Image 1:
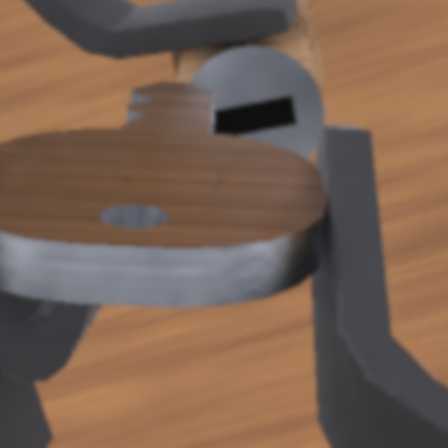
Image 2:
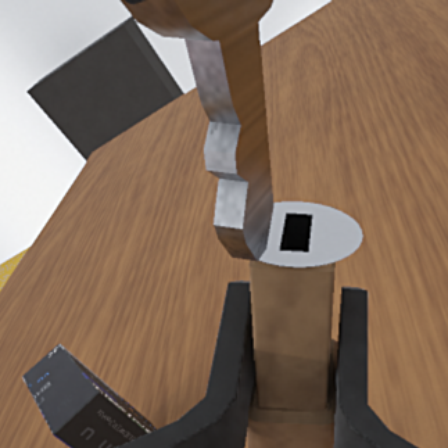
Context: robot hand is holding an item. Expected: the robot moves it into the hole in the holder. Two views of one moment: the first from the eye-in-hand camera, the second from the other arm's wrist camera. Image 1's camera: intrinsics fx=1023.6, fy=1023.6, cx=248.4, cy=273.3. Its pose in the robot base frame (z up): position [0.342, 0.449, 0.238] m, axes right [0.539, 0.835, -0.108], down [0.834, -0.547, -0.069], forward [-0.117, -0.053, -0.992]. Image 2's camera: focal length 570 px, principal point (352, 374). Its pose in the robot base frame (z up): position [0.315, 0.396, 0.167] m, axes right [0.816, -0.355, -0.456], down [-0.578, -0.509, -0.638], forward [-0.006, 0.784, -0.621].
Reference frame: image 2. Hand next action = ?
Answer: Tilt the item's tail end 3 degrees right, pivoting on its tip. Turn it 14 degrees counterclockwise, as seen from its tail end. Shift the item 0.0047 m right and 0.0063 m away from the camera. Then push it straight in.
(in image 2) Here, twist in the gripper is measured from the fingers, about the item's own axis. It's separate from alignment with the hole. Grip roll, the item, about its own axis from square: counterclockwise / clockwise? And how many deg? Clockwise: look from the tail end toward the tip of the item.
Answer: 0 degrees
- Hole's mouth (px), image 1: (252, 117)
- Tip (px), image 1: (173, 95)
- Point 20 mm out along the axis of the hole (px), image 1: (259, 196)
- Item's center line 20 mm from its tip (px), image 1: (156, 159)
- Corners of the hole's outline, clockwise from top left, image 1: (207, 111), (292, 94), (297, 124), (214, 140)
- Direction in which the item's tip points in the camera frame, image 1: [0.00, -0.40, 0.92]
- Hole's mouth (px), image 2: (296, 231)
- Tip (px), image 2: (249, 253)
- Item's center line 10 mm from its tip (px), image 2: (236, 145)
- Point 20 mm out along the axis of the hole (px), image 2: (297, 7)
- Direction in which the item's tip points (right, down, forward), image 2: [-0.02, 0.73, 0.68]
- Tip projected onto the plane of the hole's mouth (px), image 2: (250, 263)
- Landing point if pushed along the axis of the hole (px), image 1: (174, 91)
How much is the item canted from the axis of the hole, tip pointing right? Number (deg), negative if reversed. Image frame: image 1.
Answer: 1
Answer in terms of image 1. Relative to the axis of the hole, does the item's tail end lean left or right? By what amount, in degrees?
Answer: 1 degree left
